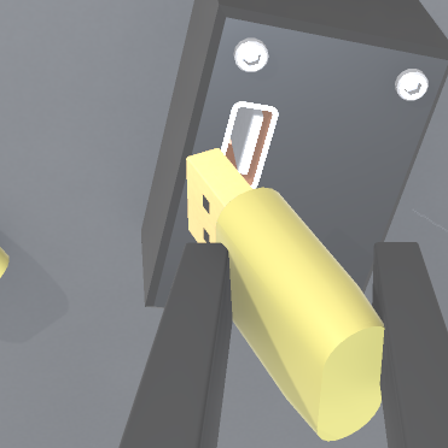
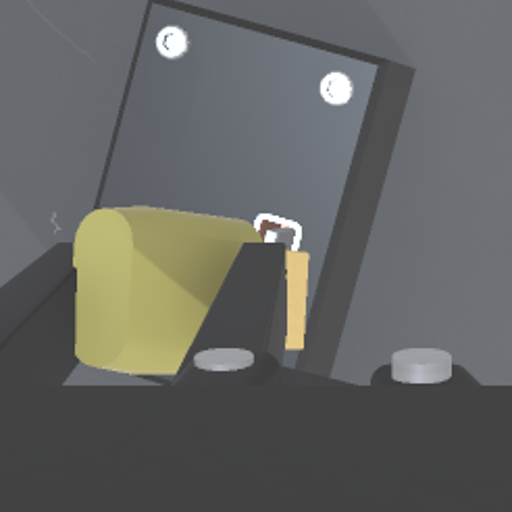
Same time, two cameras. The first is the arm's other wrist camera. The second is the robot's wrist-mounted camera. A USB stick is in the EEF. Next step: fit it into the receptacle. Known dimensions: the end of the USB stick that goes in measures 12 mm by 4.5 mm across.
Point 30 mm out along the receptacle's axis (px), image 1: [277, 278]
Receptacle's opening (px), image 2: [267, 268]
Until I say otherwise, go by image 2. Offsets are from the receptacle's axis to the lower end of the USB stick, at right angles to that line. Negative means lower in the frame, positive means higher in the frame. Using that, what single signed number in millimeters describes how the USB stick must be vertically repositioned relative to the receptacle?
+2.9 mm
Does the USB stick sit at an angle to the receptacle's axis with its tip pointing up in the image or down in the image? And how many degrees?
6.7° down
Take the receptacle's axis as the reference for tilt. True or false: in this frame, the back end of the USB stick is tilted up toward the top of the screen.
True
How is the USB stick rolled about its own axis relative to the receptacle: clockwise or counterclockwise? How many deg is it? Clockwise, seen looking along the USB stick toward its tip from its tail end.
15.1° counterclockwise
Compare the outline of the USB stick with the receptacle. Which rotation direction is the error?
Counterclockwise
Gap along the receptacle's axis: 14.2 mm
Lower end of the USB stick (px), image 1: [202, 188]
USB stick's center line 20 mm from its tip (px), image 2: [191, 293]
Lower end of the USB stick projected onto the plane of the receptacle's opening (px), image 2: [318, 290]
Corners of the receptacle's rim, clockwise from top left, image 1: [238, 105], [273, 111], [251, 186], [217, 181]
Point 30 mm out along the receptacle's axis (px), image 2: [198, 286]
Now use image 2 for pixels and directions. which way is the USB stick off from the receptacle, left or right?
right
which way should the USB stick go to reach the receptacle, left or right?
left
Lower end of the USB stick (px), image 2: [292, 300]
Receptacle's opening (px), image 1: [245, 147]
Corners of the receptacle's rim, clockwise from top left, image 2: [261, 218], [297, 228], [272, 318], [237, 307]
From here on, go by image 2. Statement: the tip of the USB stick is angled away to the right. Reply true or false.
true
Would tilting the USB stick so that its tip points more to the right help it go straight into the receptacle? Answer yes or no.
no
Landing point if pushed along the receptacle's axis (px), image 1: [194, 134]
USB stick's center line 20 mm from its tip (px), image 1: [280, 289]
